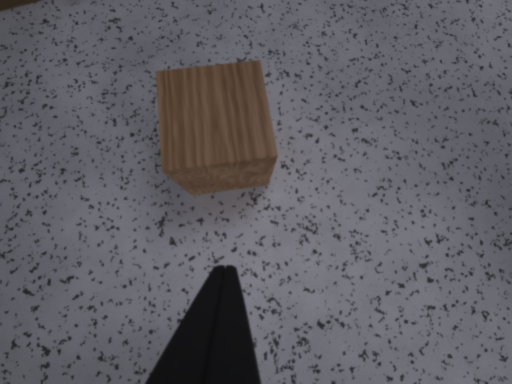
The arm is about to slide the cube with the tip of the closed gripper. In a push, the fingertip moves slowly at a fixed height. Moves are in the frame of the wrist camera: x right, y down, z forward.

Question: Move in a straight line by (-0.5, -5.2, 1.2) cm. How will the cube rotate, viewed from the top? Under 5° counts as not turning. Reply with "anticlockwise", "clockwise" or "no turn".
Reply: no turn
